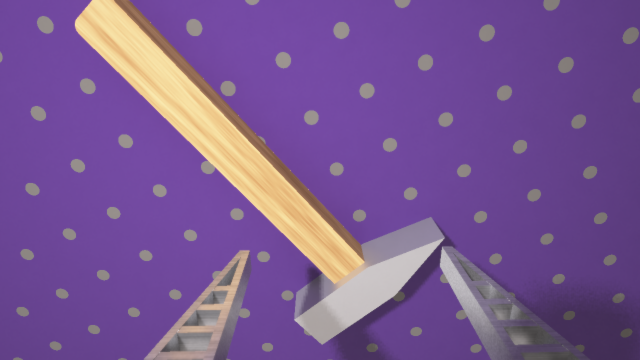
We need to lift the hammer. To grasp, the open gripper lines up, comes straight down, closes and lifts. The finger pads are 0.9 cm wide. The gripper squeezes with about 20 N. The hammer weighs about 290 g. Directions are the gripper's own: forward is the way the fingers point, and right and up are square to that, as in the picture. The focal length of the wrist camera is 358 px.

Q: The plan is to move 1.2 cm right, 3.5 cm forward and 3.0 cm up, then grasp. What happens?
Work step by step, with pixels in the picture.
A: Open fingertips: (284, 163) and (449, 159)
Their height above the table: 1.0 cm
Way in: a finger hits the hammer at (282, 176).
Answer: A finger hits the hammer on the way in.

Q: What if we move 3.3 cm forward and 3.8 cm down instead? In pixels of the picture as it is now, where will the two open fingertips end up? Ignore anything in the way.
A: (267, 286) and (413, 283)

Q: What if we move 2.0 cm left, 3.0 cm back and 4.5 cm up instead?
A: (149, 184) and (420, 179)

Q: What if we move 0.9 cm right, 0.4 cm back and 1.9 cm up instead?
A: (268, 222) and (472, 218)

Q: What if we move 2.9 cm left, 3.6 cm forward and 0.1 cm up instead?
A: (205, 219) and (360, 216)

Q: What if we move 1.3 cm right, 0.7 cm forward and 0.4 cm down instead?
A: (283, 258) and (463, 255)

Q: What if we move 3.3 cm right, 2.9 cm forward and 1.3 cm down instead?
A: (329, 249) and (485, 246)

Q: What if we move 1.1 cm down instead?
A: (252, 282) and (438, 278)

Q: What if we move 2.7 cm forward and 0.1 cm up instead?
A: (260, 227) and (422, 223)
